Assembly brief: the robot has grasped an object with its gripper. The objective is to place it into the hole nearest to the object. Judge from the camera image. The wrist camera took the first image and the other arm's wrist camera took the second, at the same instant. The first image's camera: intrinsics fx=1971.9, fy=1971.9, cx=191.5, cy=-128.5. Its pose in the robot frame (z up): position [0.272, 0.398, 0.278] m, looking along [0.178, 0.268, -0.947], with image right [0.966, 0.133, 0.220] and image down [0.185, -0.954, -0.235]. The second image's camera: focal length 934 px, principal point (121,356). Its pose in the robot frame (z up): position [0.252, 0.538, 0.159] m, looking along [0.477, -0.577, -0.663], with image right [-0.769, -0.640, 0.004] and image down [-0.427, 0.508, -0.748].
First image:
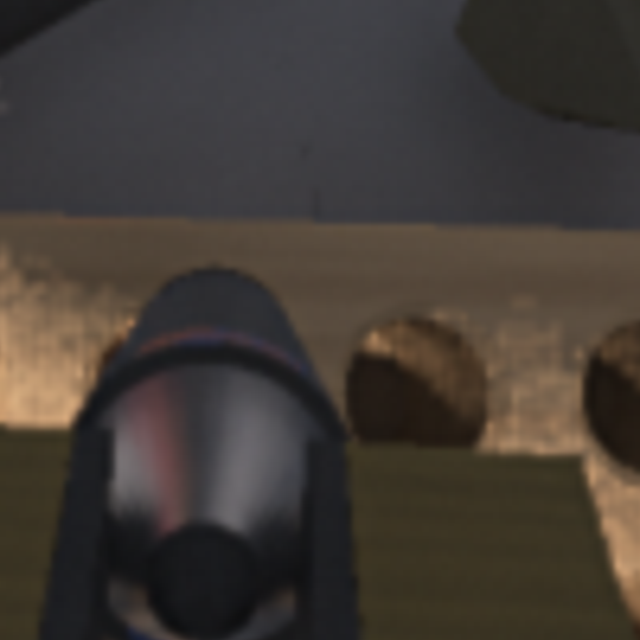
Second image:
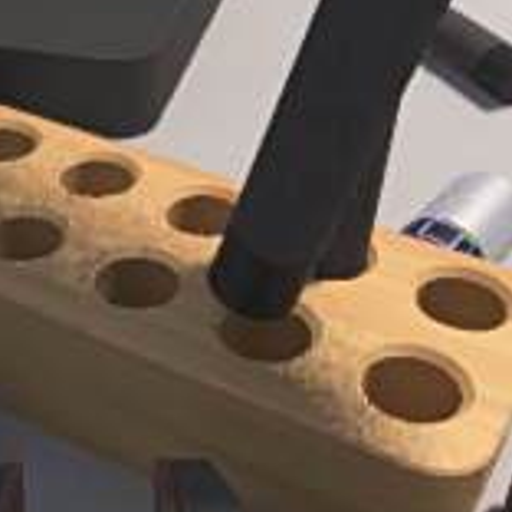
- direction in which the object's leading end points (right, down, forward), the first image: [0.01, 0.16, 0.99]
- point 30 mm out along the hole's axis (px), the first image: (233,399)
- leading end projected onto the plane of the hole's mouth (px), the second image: (244,336)
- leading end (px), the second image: (249,292)
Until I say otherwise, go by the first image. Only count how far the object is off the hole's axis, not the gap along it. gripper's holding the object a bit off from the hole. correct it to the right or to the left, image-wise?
to the left
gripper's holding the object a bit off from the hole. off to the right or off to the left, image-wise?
to the right
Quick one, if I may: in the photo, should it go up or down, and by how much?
Down, 5.7 mm
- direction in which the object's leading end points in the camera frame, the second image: [-0.25, 0.69, 0.68]
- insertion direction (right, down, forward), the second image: [0.00, 0.75, 0.66]
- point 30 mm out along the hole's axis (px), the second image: (283,202)
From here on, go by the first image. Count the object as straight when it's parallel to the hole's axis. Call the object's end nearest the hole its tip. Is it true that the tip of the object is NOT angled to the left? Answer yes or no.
yes
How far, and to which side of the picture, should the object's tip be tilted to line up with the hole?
14° to the left
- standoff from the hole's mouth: 11.5 mm
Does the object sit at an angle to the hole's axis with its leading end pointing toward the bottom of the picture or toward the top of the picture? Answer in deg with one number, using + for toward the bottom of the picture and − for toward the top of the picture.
-5
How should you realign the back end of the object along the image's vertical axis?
Tilt it up
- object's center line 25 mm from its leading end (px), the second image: (296,190)
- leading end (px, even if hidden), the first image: (214,346)
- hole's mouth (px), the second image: (266,325)
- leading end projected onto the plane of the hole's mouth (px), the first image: (192,347)
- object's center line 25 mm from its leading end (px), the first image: (213,365)
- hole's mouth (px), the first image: (174,394)
